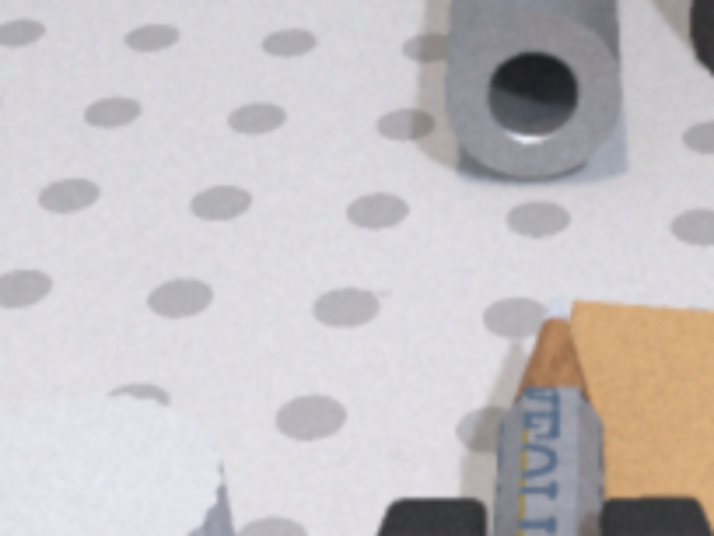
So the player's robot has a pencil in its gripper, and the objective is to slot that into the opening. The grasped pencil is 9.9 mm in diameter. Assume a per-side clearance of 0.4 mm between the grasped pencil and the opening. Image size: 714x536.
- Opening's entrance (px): (532, 97)
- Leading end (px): (556, 300)
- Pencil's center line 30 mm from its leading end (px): (549, 498)
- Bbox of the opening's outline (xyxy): [487, 54, 578, 138]
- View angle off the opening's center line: 29.3 deg
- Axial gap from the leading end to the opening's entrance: 39.1 mm
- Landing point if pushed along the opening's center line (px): (555, 98)
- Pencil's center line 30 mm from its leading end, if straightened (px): (557, 498)
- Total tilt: 1.4 deg
